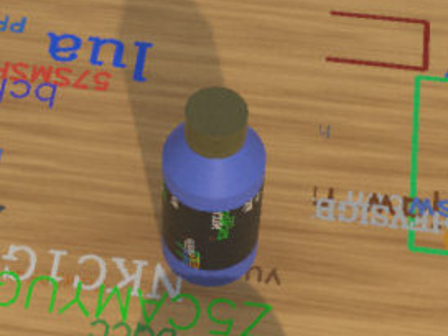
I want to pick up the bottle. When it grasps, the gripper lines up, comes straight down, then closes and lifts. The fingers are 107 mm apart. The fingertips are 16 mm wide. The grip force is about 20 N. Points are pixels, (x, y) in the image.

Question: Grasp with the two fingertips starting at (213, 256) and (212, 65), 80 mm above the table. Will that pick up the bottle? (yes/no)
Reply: yes
